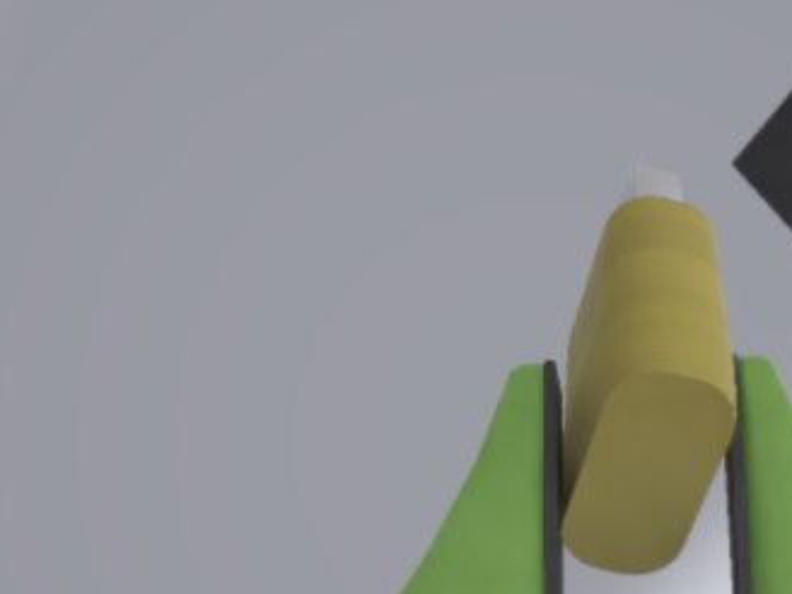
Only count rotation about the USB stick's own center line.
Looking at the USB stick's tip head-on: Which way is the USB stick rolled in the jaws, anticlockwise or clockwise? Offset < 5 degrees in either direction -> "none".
anticlockwise

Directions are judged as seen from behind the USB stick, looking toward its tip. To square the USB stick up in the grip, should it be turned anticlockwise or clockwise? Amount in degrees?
18 degrees anticlockwise

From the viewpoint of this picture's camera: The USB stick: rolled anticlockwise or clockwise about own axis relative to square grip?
clockwise

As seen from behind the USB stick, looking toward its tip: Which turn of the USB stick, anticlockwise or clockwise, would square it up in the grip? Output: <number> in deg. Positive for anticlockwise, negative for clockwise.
18
